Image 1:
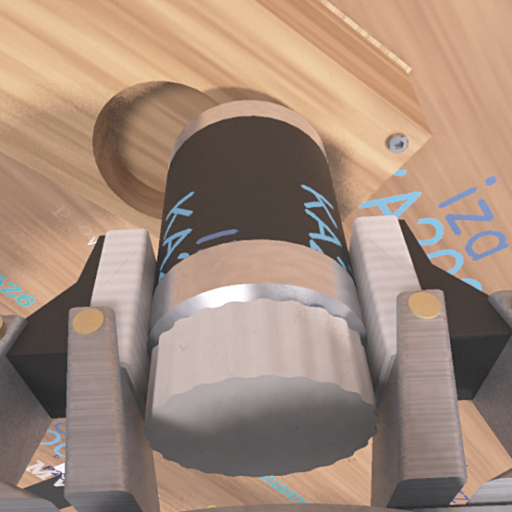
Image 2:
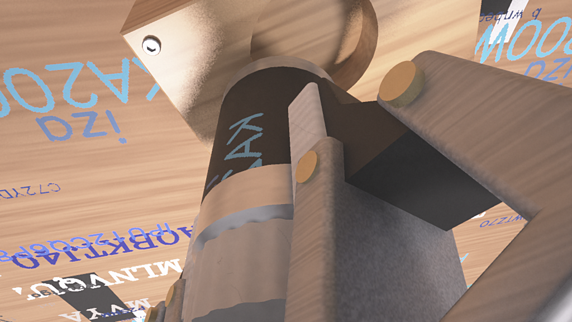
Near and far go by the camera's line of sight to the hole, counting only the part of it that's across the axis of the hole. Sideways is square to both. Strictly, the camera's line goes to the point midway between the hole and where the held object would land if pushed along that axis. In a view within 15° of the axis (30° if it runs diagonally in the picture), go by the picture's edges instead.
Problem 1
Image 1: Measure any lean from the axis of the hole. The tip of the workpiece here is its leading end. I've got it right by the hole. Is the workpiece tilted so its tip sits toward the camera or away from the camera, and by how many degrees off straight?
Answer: Tip toward the camera, 4.6°
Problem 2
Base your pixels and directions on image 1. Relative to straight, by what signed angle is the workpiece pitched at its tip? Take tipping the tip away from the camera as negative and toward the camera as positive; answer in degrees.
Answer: +4.6°
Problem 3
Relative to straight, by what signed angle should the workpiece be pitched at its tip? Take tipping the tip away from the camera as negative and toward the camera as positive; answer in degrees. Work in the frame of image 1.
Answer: -4.6°
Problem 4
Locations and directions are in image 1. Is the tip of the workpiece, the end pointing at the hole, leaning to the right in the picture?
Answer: No
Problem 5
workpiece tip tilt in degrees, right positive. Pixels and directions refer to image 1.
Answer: -8.3
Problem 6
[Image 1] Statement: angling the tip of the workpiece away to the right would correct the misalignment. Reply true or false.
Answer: true
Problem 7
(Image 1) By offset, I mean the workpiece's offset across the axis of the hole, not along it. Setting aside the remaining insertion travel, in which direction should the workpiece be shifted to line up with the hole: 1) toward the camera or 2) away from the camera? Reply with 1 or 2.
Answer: 2
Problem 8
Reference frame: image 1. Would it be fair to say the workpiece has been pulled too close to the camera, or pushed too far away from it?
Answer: pulled
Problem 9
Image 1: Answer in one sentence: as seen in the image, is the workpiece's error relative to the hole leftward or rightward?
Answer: Its error is rightward.
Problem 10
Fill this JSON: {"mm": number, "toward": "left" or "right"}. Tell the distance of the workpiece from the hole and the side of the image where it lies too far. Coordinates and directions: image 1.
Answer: {"mm": 18.3, "toward": "right"}
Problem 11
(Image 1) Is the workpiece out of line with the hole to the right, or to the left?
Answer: right
